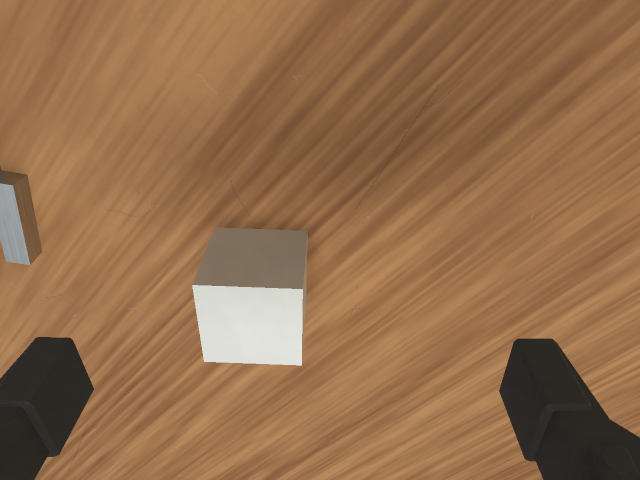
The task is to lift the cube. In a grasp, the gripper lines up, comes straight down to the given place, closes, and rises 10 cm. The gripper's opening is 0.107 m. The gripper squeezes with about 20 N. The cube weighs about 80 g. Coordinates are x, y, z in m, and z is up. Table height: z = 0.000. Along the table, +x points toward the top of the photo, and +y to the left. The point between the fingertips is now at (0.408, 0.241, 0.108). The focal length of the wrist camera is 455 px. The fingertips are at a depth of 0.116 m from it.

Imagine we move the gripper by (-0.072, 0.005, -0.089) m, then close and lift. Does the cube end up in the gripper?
No.

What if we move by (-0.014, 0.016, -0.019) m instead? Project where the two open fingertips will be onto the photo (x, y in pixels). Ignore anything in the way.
(74, 346) and (422, 347)

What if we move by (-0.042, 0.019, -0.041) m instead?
(114, 357) and (395, 358)

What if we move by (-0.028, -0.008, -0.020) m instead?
(161, 377) and (493, 379)
